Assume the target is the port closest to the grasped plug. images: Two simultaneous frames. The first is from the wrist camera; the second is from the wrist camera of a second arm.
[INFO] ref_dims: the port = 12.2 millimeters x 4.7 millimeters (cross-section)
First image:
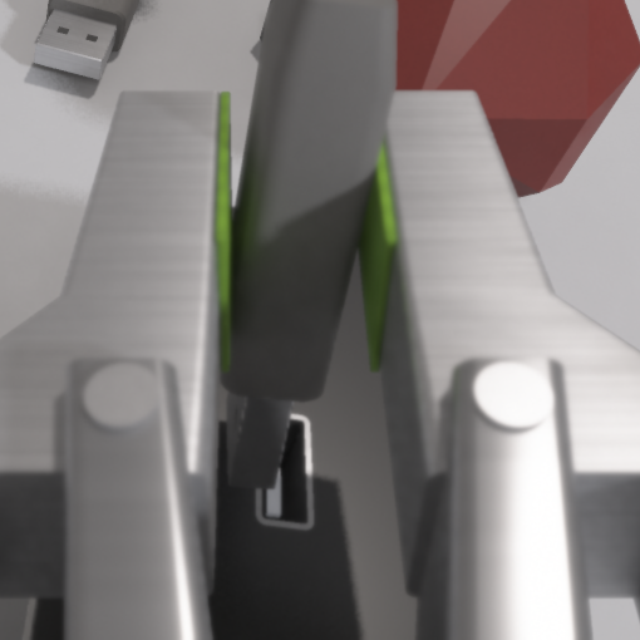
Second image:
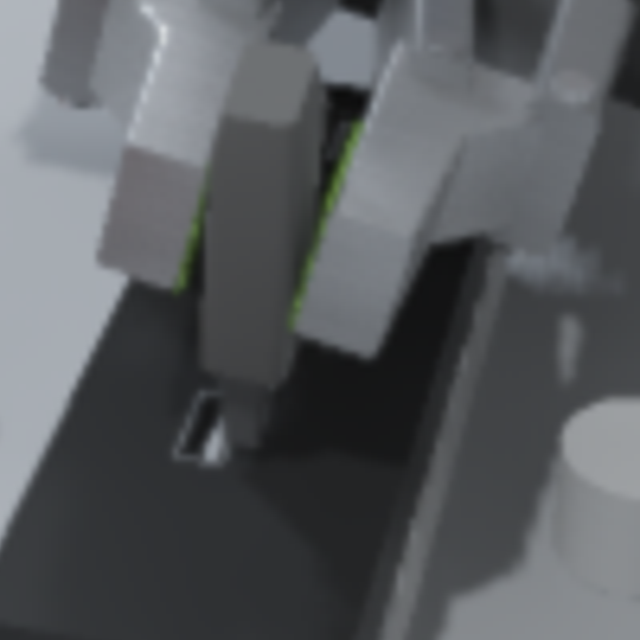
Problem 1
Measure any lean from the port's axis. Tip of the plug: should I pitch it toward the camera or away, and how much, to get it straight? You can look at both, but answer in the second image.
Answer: Toward, 13°

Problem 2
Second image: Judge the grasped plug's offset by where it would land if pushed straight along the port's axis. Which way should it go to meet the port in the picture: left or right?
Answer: Left

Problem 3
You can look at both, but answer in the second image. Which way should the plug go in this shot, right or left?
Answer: It should go left.

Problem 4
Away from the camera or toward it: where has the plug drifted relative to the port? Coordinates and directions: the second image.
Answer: Toward it
